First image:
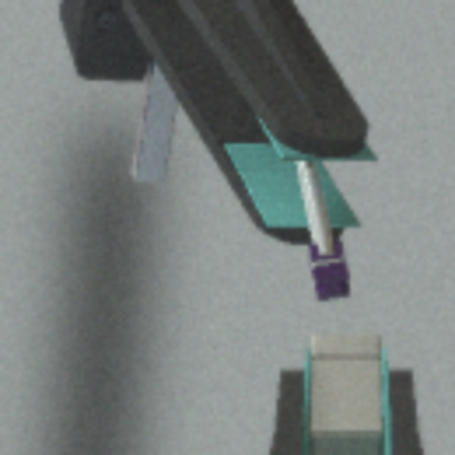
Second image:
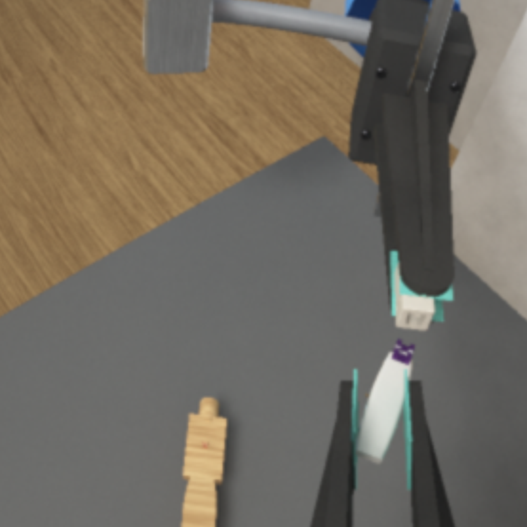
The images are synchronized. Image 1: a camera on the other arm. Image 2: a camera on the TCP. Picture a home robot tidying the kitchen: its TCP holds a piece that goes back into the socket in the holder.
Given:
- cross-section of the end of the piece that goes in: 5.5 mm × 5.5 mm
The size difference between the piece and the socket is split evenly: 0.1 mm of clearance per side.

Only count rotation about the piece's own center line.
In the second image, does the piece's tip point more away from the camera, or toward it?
Away

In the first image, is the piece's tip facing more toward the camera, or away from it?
Toward

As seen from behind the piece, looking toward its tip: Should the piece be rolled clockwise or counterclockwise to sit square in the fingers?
Counterclockwise
